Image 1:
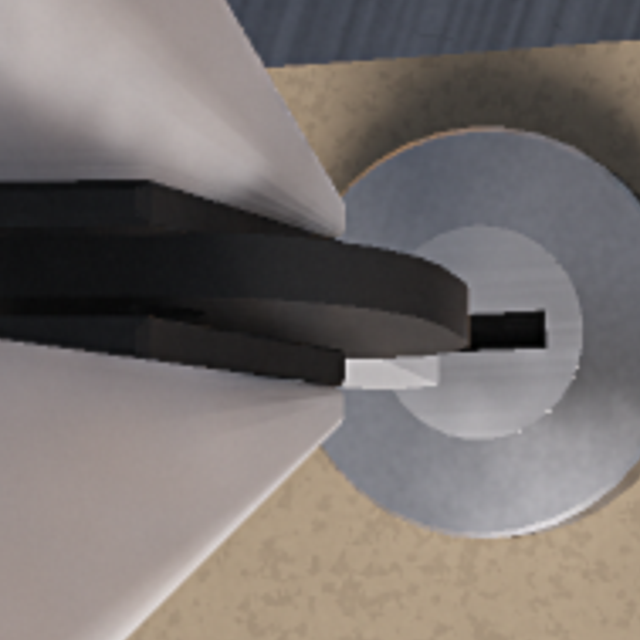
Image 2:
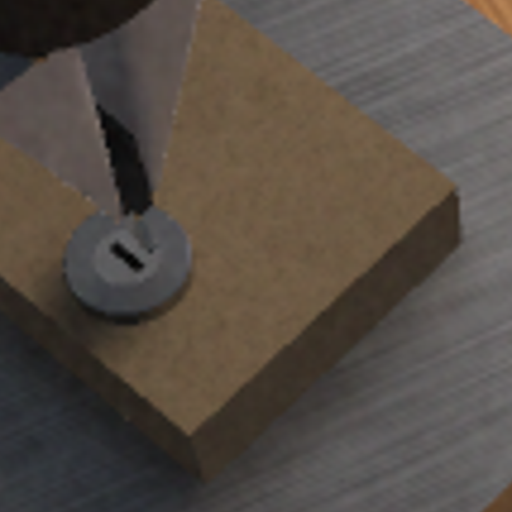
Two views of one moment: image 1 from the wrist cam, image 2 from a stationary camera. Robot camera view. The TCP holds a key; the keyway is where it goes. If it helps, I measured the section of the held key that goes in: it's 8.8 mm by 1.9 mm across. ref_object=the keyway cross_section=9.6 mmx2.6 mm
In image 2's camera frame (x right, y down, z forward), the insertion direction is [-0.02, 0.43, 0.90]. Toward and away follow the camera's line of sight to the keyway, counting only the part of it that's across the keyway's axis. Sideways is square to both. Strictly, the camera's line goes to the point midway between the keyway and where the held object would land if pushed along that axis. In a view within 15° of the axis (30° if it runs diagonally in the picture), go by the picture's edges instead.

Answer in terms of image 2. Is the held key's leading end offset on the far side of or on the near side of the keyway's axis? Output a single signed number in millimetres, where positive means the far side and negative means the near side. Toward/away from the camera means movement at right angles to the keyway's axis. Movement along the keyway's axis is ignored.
-2.8
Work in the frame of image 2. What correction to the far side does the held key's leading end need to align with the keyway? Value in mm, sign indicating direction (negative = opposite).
+2.8
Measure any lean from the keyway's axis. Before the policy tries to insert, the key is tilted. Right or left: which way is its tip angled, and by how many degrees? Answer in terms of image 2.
Right, 5 degrees
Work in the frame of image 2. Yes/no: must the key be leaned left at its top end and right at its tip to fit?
no
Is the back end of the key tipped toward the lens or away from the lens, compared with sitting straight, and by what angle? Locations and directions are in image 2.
Away from the lens, 3°
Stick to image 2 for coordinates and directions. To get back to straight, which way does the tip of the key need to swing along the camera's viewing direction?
Away from the camera
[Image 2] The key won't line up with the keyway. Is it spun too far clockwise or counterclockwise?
It's spun 3° too far clockwise.
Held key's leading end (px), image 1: [383, 374]
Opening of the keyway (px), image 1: [479, 332]
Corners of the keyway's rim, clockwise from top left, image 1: [412, 317], [545, 310], [546, 348], [414, 354]
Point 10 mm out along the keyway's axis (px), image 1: [433, 321]
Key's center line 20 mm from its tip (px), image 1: [296, 337]
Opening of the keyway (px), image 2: [127, 257]
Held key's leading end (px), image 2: [147, 246]
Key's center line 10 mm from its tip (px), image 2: [135, 222]
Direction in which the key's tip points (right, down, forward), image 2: [0.09, 0.45, 0.89]
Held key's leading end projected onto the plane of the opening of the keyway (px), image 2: [151, 260]
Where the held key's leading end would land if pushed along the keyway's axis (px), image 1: [414, 379]
